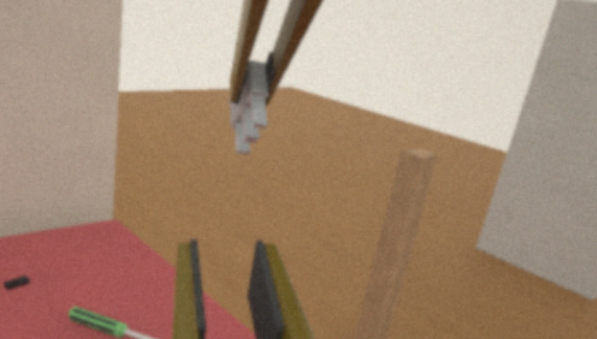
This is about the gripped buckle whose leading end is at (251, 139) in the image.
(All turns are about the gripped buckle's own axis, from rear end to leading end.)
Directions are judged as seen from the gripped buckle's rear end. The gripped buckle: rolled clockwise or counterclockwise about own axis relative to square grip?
Counterclockwise
